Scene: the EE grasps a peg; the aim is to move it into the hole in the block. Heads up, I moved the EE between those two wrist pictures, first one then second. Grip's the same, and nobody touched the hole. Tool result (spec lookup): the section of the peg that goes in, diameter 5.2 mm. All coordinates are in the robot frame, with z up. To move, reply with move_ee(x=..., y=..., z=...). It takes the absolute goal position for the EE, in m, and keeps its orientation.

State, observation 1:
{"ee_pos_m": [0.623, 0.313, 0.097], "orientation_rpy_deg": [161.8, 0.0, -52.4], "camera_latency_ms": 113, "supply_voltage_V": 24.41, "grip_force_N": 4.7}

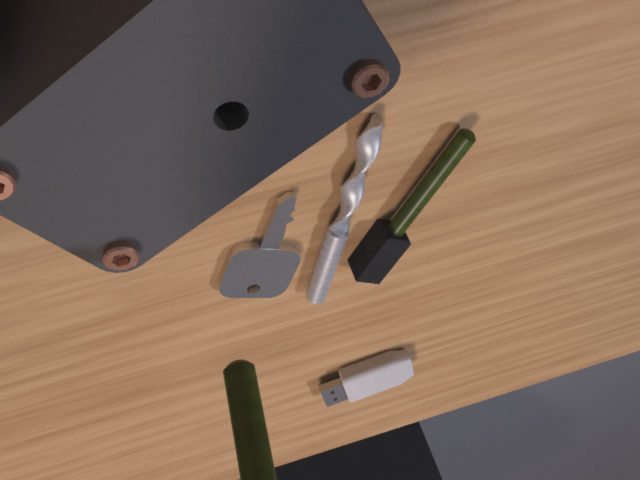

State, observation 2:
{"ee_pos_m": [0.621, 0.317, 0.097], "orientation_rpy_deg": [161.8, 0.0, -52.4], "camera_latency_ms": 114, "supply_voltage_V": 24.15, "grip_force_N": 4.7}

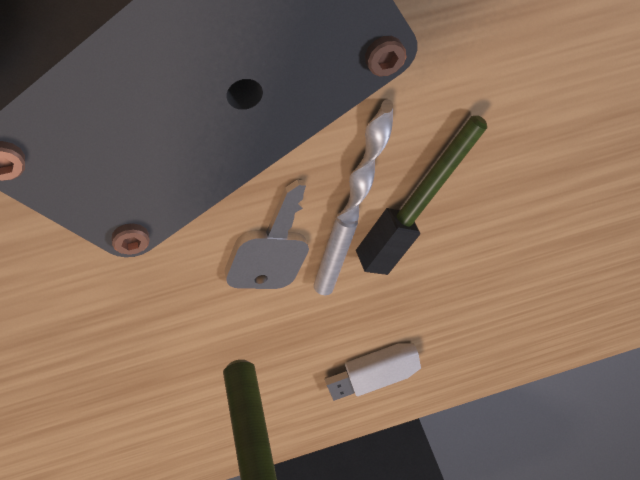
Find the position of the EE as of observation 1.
[0.623, 0.313, 0.097]
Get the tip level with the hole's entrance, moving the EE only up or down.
move_ee(x=0.621, y=0.317, z=0.069)
